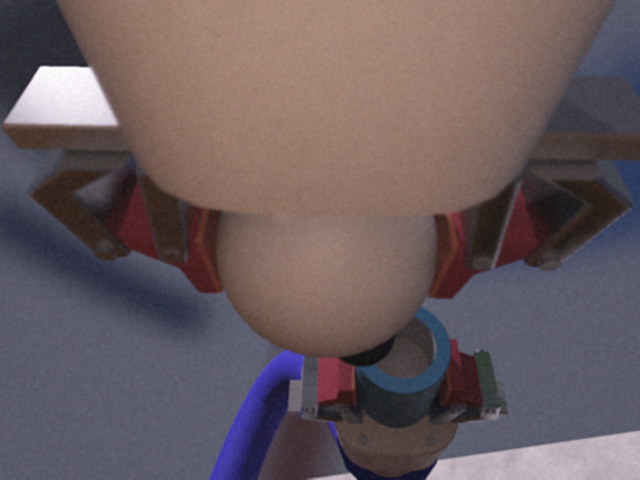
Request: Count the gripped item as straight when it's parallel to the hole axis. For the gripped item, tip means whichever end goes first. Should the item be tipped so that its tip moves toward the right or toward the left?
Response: Its tip should move toward the left.
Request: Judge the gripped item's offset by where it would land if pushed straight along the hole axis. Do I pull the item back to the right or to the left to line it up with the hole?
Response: right
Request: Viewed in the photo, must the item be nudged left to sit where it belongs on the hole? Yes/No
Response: No
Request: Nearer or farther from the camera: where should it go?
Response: farther
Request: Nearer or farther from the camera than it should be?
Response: nearer
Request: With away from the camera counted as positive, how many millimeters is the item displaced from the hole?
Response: -2.2 mm
